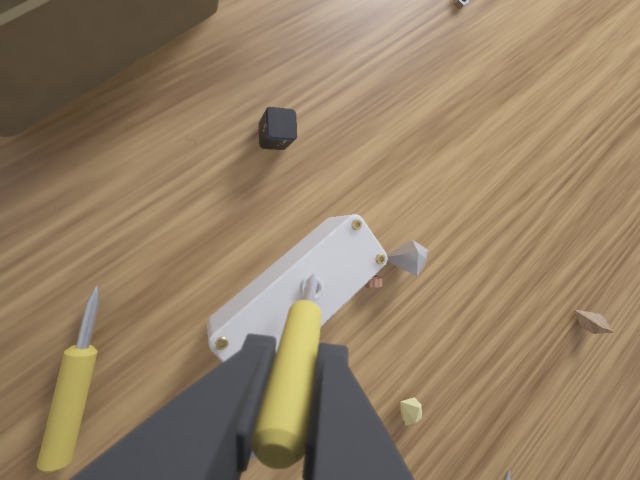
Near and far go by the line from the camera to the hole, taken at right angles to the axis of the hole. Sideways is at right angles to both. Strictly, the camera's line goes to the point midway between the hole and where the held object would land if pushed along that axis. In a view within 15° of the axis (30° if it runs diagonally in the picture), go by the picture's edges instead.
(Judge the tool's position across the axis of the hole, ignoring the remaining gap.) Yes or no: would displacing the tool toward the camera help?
No
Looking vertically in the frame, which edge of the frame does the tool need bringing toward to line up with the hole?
The bottom edge
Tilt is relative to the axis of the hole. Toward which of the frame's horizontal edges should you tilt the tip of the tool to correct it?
Toward the bottom edge
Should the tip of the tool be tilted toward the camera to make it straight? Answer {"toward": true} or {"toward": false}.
{"toward": true}
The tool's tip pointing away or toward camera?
away
